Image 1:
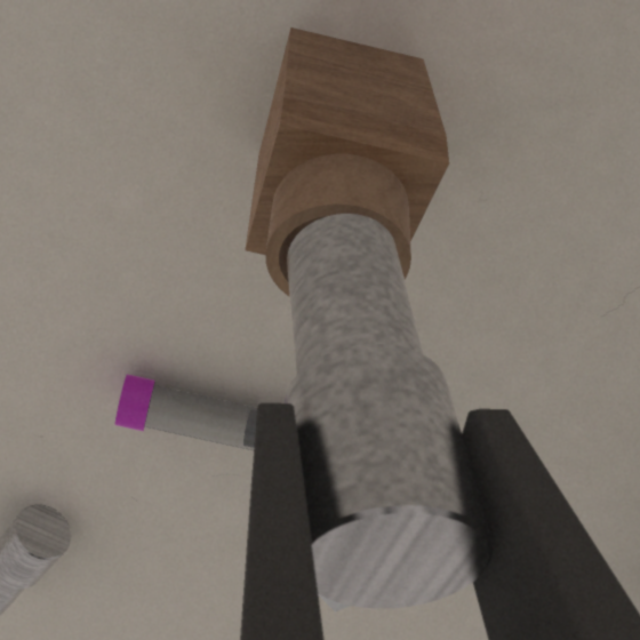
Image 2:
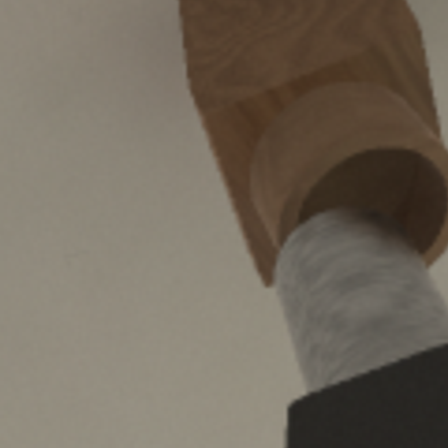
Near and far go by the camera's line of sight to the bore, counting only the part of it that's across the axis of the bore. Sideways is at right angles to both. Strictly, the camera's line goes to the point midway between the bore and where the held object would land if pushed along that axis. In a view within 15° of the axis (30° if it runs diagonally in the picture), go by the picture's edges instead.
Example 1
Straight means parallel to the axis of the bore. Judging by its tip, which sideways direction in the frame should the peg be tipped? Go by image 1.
Right
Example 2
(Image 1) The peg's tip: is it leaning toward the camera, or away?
away
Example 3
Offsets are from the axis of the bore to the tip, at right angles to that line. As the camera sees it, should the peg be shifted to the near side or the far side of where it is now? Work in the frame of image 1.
the far side
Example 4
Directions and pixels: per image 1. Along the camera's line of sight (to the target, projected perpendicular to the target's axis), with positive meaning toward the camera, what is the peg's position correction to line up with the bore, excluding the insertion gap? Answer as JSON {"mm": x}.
{"mm": -5.6}
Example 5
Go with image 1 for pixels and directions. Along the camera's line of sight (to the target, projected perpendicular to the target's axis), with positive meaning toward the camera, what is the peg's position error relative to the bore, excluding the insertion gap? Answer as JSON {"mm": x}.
{"mm": 5.6}
